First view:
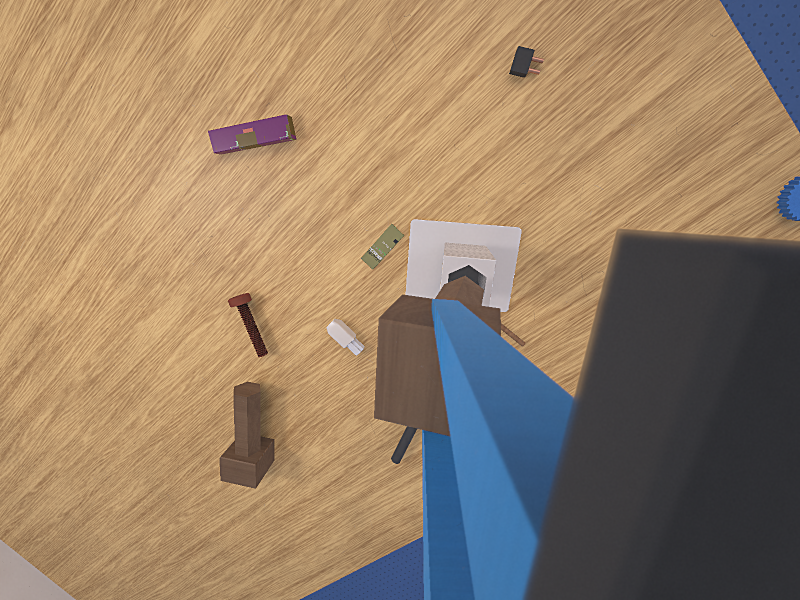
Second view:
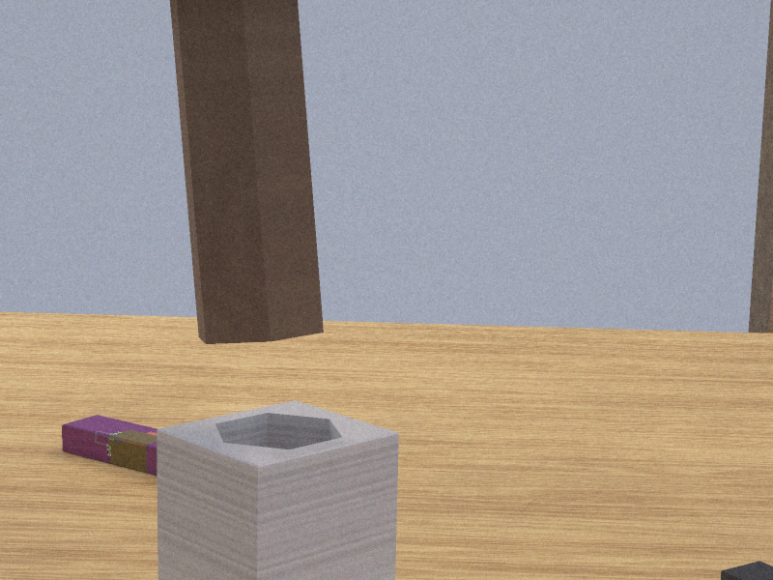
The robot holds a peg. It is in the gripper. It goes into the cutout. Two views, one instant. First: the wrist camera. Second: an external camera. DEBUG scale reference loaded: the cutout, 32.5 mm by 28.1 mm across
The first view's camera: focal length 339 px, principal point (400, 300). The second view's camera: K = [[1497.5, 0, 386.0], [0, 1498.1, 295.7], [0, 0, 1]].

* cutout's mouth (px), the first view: (466, 285)
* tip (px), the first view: (462, 297)
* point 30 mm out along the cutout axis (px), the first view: (468, 297)
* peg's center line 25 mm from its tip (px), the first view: (458, 308)
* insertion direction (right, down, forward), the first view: [0.14, -0.29, 0.95]
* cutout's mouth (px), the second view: (278, 430)
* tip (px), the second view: (260, 335)
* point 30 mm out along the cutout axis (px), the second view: (279, 307)
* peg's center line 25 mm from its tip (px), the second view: (251, 229)
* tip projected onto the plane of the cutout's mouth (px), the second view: (259, 429)
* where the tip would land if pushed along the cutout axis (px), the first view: (461, 289)

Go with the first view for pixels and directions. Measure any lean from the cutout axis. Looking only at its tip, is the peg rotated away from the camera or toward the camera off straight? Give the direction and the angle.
Away from the camera, 2°

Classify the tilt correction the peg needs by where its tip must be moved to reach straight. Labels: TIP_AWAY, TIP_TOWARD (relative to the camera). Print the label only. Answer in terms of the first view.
TIP_TOWARD

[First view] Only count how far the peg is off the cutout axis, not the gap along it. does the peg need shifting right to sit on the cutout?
yes

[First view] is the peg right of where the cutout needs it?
no

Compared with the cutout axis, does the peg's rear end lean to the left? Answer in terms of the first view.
yes

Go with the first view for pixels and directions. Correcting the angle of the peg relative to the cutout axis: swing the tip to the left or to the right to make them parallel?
left

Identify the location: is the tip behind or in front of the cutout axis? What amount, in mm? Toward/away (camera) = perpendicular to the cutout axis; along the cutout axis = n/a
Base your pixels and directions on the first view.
behind, 1.9 mm

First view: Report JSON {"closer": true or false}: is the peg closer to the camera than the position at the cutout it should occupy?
{"closer": false}
